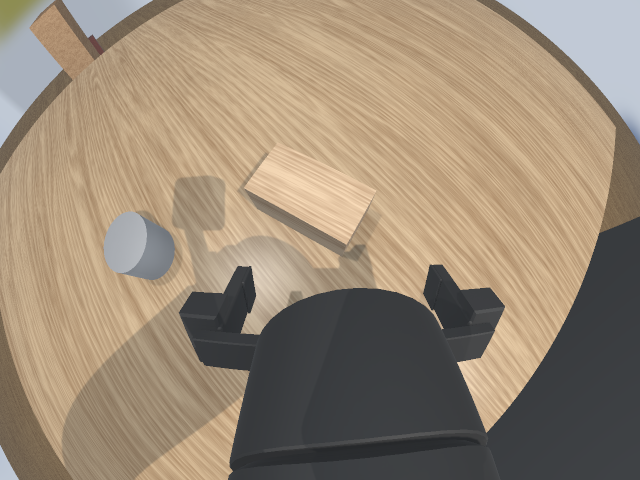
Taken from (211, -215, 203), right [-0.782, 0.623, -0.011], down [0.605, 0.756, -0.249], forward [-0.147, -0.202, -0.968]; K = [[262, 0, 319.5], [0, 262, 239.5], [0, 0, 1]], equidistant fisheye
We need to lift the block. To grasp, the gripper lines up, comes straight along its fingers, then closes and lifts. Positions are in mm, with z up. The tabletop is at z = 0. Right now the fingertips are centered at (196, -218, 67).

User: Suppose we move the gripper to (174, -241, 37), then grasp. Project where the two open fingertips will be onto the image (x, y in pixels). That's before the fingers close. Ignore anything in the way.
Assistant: (271, 239) and (409, 238)

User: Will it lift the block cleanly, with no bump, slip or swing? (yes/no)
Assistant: no

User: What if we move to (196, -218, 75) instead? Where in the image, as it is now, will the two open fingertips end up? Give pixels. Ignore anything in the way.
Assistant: (249, 279) and (431, 277)

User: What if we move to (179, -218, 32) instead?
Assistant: (288, 271) and (424, 269)

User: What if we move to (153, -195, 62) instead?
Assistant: (344, 267) and (489, 263)
